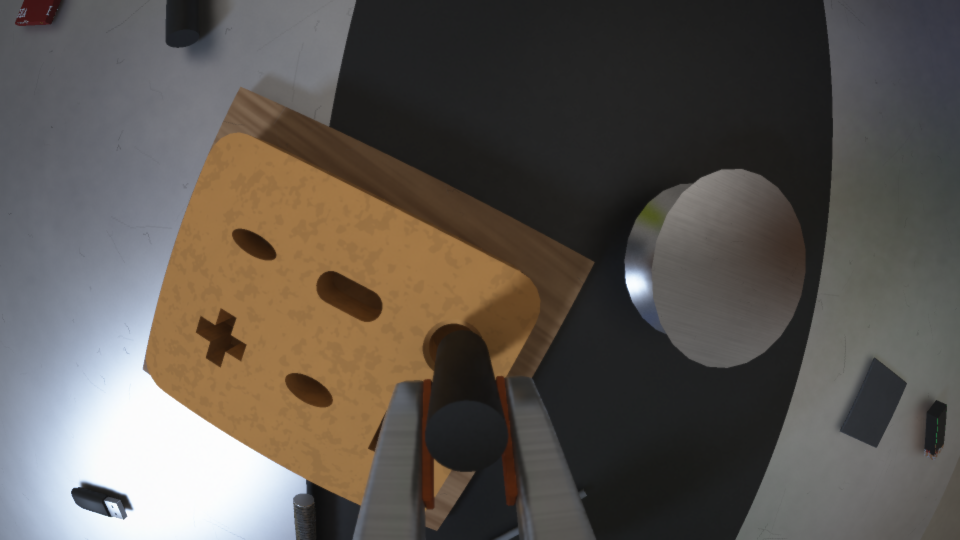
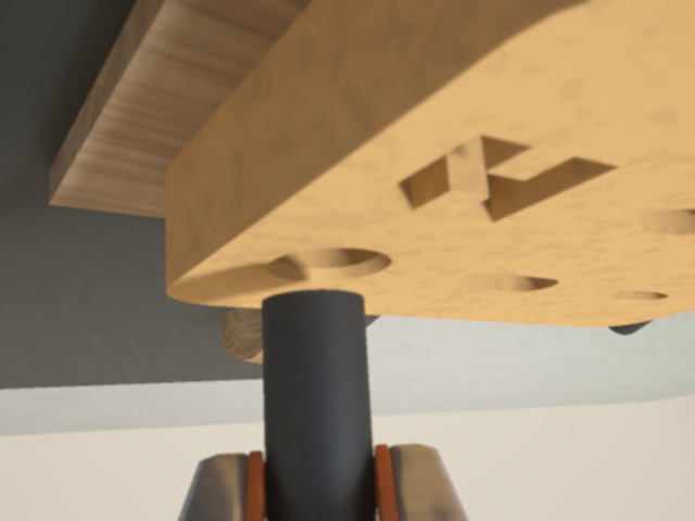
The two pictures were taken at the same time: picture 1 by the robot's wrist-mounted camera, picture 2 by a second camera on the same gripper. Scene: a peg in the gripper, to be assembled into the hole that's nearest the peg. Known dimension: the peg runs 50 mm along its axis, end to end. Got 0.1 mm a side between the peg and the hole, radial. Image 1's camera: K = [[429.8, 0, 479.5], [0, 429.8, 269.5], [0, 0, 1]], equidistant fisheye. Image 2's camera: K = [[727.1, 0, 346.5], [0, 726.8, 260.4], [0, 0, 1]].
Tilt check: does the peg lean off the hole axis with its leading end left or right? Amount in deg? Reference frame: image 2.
1° right
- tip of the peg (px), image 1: (462, 355)
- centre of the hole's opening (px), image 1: (453, 349)
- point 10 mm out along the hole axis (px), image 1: (453, 359)
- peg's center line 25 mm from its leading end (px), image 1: (464, 387)
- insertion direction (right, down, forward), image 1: [-0.04, -0.11, 0.99]
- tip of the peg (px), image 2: (313, 301)
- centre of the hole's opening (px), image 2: (329, 266)
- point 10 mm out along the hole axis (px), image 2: (332, 331)
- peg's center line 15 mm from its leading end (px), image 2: (317, 403)
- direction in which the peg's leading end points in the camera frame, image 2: [-0.05, -0.96, 0.27]
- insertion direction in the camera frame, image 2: [-0.06, -0.96, 0.27]
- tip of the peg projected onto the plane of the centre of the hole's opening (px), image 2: (311, 266)
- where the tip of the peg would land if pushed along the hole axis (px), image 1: (462, 349)
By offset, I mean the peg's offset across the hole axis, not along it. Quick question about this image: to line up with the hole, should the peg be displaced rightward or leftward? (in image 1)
It should be displaced leftward.
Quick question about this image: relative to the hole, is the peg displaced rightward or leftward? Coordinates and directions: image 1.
It's displaced rightward.
